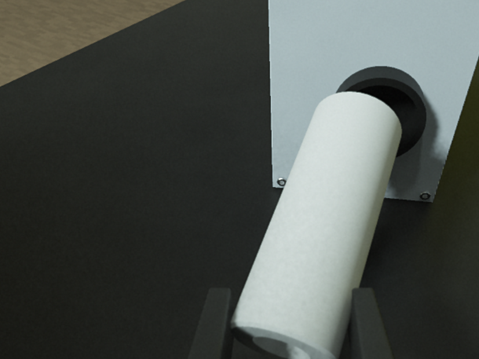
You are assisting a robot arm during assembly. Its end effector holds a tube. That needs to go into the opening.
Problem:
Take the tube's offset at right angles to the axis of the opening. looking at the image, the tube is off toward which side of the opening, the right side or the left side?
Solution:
the left side

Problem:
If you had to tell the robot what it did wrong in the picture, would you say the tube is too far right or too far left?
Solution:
I'd say it's too far left.

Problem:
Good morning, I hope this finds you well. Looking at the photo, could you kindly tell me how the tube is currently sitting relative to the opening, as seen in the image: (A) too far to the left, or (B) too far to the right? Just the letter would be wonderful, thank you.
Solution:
A

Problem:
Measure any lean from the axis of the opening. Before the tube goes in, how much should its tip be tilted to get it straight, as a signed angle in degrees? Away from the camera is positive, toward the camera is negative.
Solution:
+13.8°

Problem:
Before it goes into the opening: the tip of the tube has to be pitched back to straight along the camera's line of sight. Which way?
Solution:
Away from the lens

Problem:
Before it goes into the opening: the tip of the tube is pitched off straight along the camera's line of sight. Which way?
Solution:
Toward the lens

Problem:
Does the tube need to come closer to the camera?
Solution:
No.

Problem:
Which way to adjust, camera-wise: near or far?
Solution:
Far.

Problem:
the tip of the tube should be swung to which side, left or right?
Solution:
left
